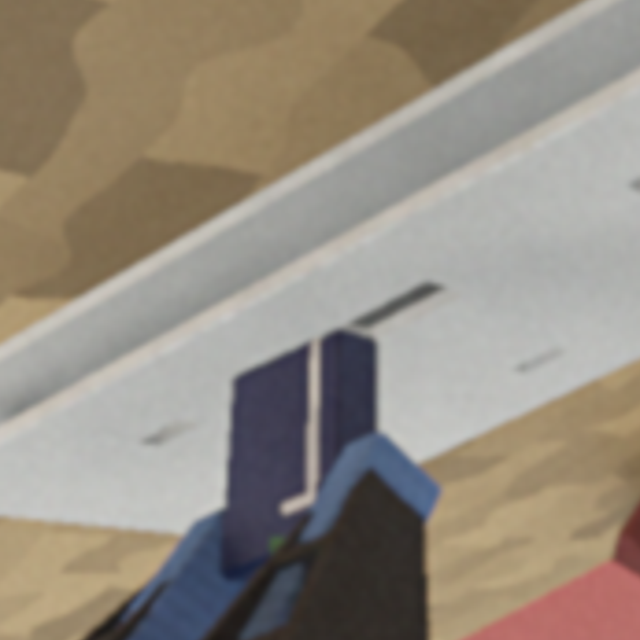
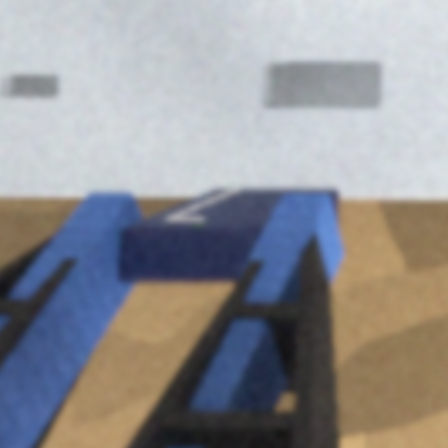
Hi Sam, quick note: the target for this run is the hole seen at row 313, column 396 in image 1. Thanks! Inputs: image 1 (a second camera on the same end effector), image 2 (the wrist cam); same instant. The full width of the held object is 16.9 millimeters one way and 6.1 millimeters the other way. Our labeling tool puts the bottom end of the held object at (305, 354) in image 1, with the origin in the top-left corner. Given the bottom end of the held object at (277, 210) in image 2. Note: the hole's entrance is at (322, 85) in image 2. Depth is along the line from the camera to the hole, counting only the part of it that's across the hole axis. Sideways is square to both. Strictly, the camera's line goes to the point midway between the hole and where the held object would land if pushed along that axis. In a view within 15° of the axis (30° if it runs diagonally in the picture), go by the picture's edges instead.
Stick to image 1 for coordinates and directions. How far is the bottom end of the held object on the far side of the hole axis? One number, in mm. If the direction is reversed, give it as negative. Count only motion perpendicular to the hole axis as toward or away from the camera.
-12
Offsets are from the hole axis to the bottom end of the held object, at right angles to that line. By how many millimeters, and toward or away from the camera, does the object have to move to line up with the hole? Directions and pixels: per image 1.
12 mm away from the camera.
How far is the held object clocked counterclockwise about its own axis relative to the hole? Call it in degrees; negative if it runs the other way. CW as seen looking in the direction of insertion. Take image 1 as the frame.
-1
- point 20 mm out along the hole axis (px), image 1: (403, 457)
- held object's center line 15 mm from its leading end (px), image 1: (301, 480)
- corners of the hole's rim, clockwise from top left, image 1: (327, 333), (427, 280), (466, 294), (368, 345)
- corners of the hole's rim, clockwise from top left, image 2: (263, 61), (382, 61), (381, 109), (261, 109)
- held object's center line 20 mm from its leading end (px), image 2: (207, 248)
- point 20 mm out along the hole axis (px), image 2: (257, 101)
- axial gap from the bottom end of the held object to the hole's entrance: 10 mm
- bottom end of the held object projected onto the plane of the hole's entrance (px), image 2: (310, 194)
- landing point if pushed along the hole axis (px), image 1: (305, 276)
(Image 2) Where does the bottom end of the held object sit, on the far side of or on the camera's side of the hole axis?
far side
